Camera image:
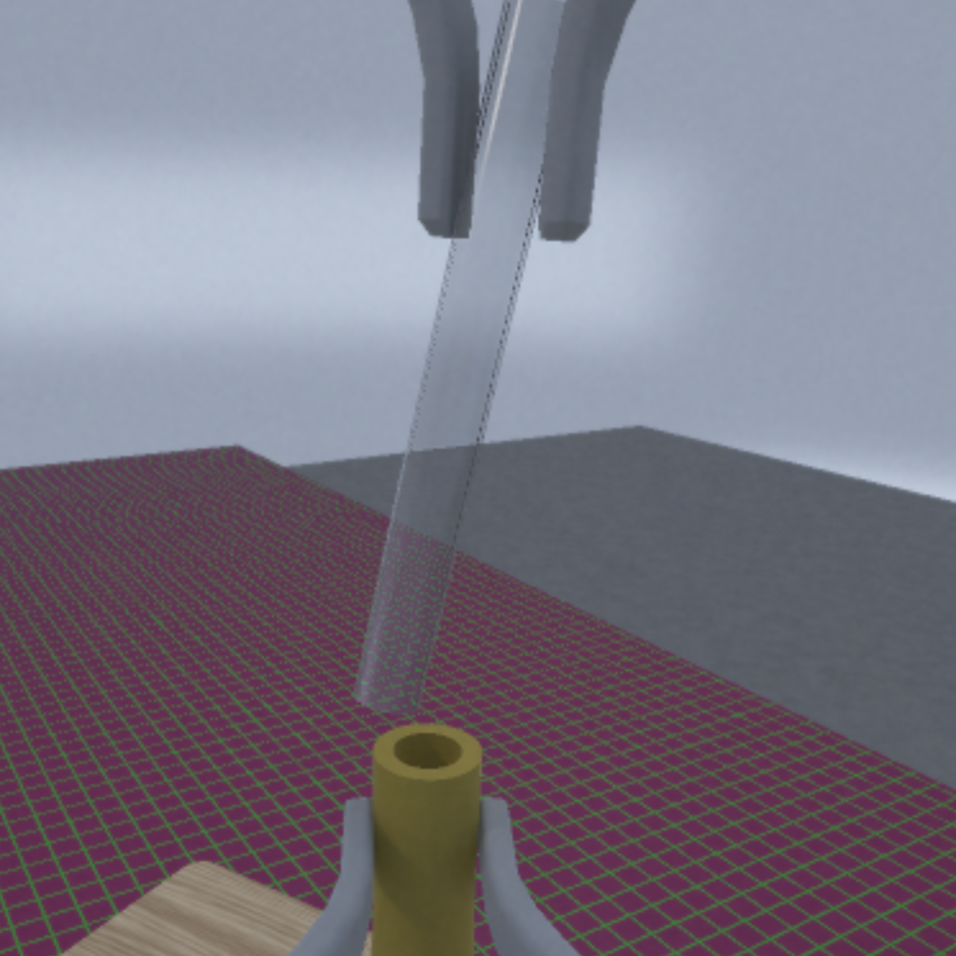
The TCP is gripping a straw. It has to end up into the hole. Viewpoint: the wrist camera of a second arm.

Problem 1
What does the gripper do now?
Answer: Tilt the straw's tail end 12° left and 9° toward the camera, pivoting on its leading end. Move the straw 6.5 mm right and 5.8 mm away from the camera. Then push it straight in.
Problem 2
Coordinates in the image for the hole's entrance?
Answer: [427, 750]
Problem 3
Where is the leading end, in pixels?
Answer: [386, 700]
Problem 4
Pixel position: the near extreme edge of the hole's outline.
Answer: [428, 768]
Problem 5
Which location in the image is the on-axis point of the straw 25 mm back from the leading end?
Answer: [423, 538]
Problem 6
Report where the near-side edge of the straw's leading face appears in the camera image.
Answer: [386, 712]
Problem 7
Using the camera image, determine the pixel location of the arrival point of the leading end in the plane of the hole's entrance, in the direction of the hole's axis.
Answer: [385, 768]
